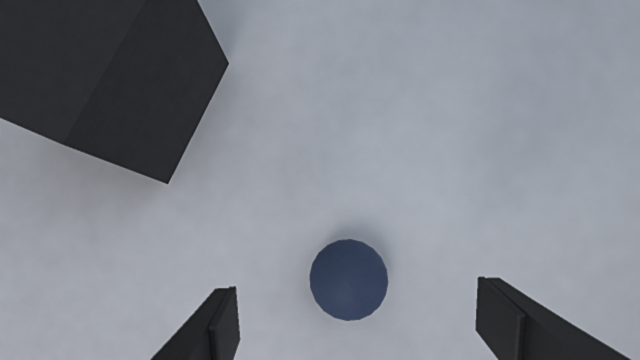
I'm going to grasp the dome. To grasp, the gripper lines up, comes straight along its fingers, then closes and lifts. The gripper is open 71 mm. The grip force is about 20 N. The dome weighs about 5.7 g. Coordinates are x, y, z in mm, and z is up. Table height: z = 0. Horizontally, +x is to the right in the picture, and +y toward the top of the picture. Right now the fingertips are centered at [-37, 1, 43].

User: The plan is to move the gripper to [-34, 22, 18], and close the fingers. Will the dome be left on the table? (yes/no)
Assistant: yes
